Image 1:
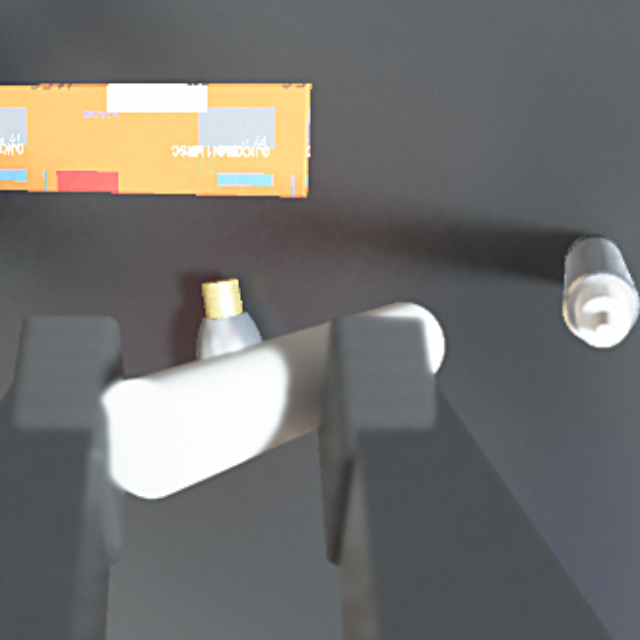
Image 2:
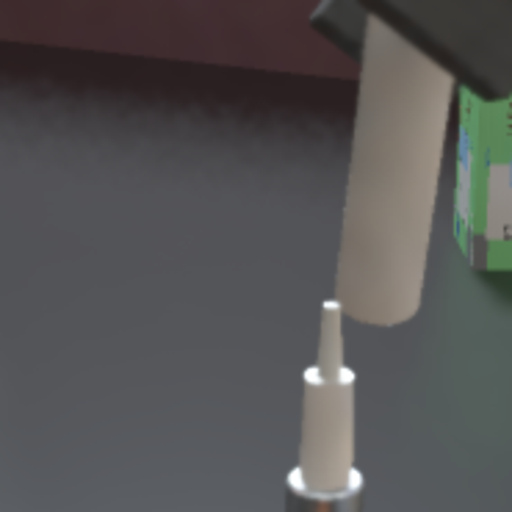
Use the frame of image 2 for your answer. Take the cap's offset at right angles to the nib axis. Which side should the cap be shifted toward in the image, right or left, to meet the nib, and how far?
Left, 6.2 mm
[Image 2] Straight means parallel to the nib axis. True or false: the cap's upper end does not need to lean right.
true
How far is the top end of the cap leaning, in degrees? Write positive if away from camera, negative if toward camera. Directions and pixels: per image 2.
-17°
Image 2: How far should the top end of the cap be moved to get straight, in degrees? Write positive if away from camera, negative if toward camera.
+17°
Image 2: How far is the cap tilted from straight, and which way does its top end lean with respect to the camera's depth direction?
17 degrees, top end toward the camera
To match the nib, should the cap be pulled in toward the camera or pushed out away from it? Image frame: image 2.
Pushed out
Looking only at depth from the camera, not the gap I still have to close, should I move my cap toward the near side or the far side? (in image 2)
Toward the far side.
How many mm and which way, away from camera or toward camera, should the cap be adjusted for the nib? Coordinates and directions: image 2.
25.2 mm away from the camera.
